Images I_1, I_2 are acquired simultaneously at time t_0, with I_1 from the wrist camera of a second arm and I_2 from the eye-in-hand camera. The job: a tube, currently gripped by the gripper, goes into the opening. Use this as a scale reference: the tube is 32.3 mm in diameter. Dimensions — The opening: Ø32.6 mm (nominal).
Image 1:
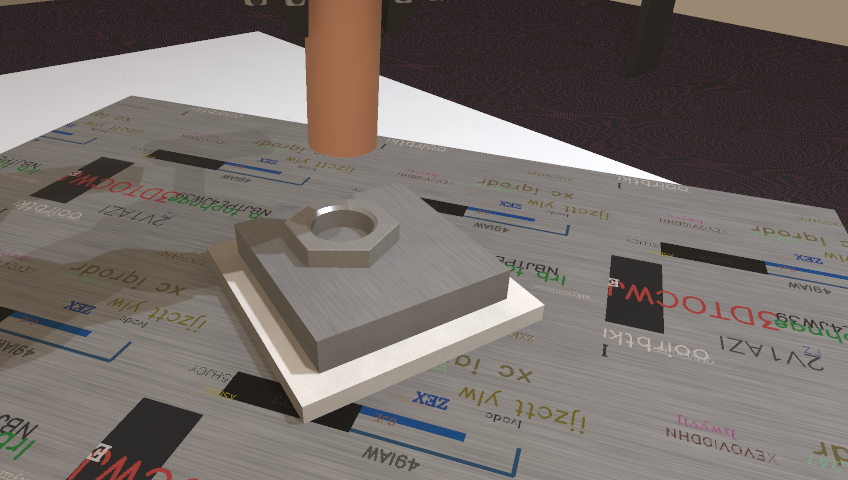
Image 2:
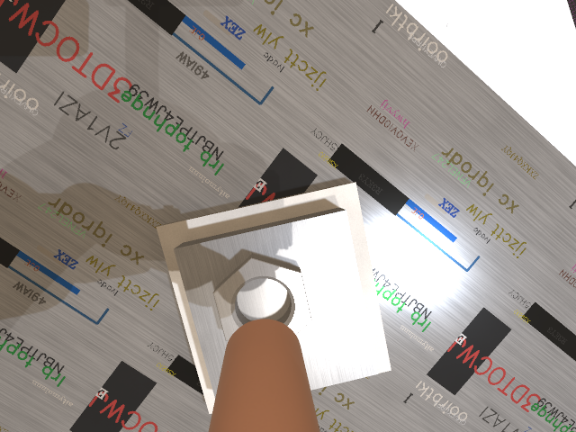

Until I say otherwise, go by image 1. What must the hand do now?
Tilt the tube's back end 2° left, pivoting on its tip. Move the tube 1.8 mm left and 1.3 mm farther from the camera. Then guide it straight in.
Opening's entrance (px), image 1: [342, 222]
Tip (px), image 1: [342, 142]
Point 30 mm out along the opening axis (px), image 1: [340, 169]
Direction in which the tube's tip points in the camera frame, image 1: [-0.08, 0.84, 0.53]
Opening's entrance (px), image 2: [263, 307]
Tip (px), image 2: [263, 354]
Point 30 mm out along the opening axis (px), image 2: [261, 333]
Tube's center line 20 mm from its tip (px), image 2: [263, 387]
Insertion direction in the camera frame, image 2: [-0.05, -0.12, 0.99]
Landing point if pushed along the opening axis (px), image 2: [265, 309]
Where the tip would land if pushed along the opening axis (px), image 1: [345, 223]
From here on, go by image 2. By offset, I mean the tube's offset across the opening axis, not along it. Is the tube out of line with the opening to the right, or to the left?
right
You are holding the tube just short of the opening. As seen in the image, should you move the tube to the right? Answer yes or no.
No
